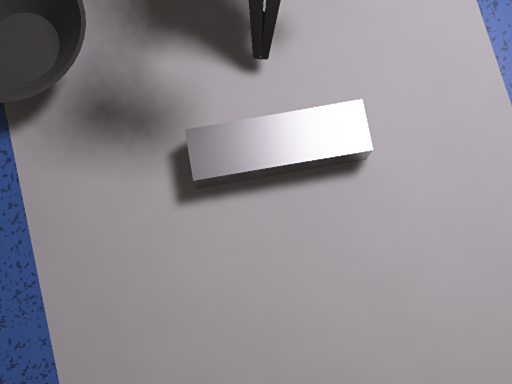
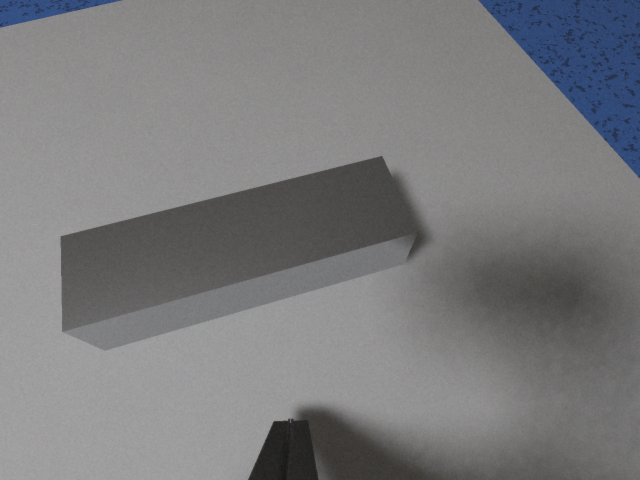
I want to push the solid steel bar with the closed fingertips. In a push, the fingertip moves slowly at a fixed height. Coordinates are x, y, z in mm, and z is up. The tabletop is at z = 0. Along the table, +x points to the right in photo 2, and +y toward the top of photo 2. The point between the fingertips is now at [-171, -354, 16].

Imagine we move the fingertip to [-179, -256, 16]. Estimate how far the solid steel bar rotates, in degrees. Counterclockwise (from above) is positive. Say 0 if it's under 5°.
38

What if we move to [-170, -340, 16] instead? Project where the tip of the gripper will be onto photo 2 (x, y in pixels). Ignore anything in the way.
[295, 387]
